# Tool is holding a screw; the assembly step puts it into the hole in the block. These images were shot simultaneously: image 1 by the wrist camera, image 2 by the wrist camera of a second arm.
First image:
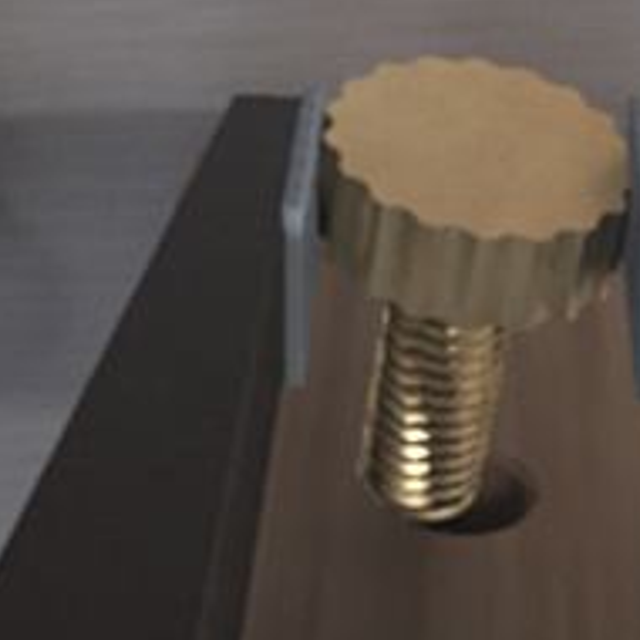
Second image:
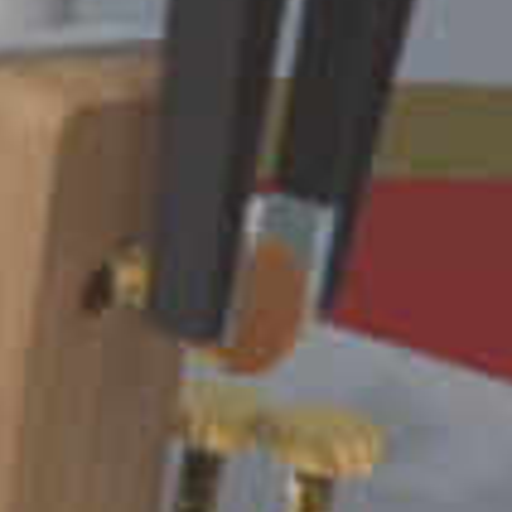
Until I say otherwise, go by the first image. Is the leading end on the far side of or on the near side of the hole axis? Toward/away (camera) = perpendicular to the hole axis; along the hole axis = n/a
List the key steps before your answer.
The first image: leading end at (416, 479), hole at (462, 489)
The second image: leading end at (132, 275), hole at (103, 292)
Let g be the gap along the axis, d the offset away from the first image's camera, and s the offset to the right in the first image
s ≈ -3.0 mm
In the first image it looks 0.5 mm out along the axis: 0.82 g + 0.57 d + 0.01 s = 0.5
In the second image it looks -3.9 mm across the axis (down is positive): 0.92 d + 0.39 s = -3.9
Solving: g = 2.7 mm, d = -3.0 mm
Final answer: near side
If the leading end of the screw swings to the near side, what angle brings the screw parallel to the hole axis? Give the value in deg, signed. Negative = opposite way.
7
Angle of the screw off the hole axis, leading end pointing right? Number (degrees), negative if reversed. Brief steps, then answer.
Leading end at (416, 479)
20 mm back along its center line: (464, 227)
If it were straight, that would be at (419, 202)
The difference has a component of 45.4 px right
At about 16.18 px/mm, that's 45.4 / 16.18 = 2.8 mm
Its tail end leans asin(2.8 / 20) = 8° that way, so its leading end points left
Final answer: -8
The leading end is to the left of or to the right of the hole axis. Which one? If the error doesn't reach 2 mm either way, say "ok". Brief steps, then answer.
Leading end at (416, 479), hole at (462, 489)
Gap along the axis ≈ 2.6 mm
Pushed straight in, it lands at (416, 514)
Its miss has a component of 46.4 px left
Scale that way ≈ 15.21 px/mm
Offset = 46.4 / 15.21 = 3.1 mm
Final answer: left
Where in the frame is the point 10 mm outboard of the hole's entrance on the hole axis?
(465, 356)
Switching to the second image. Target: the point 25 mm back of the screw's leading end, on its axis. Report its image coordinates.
(253, 308)
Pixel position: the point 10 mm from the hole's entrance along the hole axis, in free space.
(154, 312)
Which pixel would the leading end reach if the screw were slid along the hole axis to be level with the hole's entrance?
(119, 270)
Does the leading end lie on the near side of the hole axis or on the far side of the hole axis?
far side
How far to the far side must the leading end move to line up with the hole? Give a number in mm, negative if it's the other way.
-1.7
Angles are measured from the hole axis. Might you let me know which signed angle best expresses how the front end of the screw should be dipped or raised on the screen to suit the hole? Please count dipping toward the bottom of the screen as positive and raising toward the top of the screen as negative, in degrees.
-4°
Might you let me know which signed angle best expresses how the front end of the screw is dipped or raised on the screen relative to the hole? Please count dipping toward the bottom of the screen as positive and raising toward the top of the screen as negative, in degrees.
+4°
